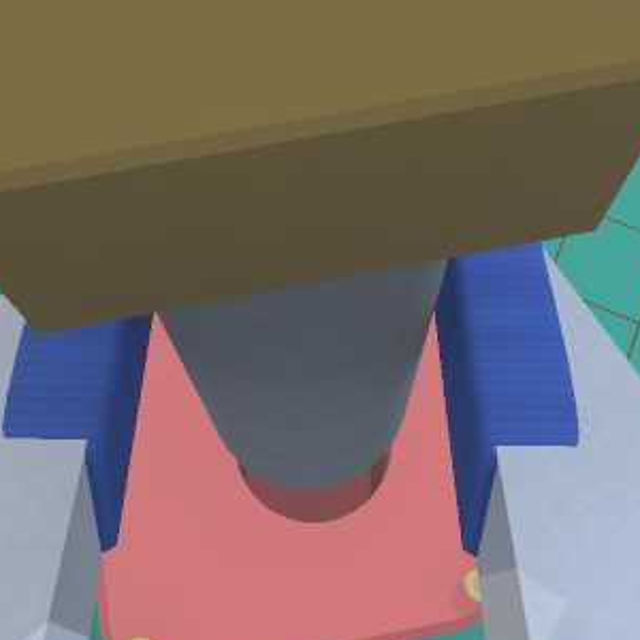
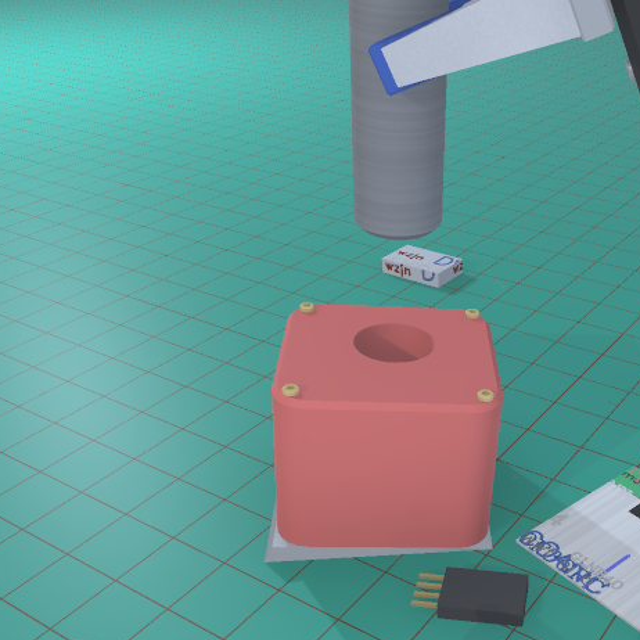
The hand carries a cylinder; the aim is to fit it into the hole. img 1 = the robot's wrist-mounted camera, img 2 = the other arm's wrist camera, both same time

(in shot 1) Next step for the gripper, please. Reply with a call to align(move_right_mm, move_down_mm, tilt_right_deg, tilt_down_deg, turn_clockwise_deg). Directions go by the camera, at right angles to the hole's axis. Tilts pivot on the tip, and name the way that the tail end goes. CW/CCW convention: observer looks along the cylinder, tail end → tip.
align(1.4, 0.0, 2, 1, 0)
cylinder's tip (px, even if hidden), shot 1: [308, 389]
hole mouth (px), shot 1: [313, 439]
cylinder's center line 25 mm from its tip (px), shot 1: [302, 331]
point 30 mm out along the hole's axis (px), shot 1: [318, 400]
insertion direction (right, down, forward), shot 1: [-0.03, 0.41, 0.91]
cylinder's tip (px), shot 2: [398, 225]
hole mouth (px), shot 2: [394, 342]
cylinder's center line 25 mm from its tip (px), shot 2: [398, 134]
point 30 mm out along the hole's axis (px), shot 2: [398, 247]
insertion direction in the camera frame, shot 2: [-0.09, 0.86, 0.50]
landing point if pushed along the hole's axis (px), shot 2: [393, 344]
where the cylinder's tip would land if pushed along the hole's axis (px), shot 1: [304, 439]
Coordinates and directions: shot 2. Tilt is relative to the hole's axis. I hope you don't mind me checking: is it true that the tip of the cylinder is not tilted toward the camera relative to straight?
Yes
